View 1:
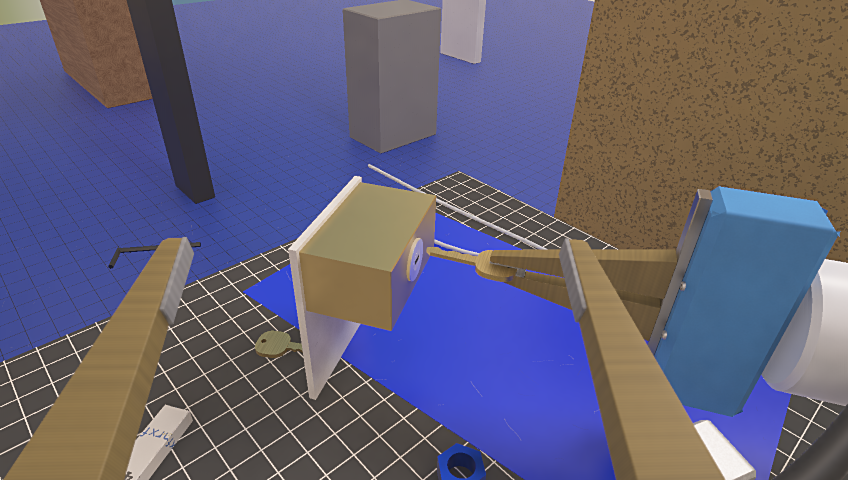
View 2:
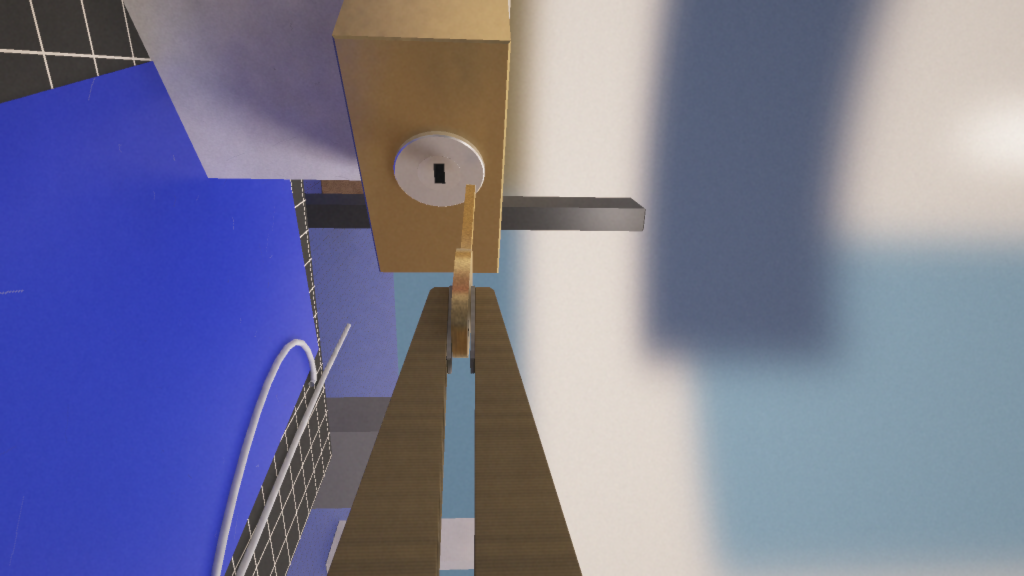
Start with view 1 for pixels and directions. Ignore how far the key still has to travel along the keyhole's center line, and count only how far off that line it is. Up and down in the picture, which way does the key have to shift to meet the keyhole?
Down

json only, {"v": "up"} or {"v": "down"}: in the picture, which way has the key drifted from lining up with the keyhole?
{"v": "up"}

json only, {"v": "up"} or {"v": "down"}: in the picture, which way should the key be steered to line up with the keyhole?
{"v": "down"}

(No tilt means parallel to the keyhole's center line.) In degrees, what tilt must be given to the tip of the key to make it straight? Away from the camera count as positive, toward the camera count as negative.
+2°

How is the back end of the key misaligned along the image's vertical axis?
Tilted down

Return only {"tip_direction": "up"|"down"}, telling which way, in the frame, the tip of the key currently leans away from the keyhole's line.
{"tip_direction": "up"}

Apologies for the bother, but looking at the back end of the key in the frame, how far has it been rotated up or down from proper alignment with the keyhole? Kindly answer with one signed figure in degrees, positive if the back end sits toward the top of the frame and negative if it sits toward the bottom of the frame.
-2°

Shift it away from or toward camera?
Away

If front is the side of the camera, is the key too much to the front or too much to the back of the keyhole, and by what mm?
Too much to the front, 6 mm.
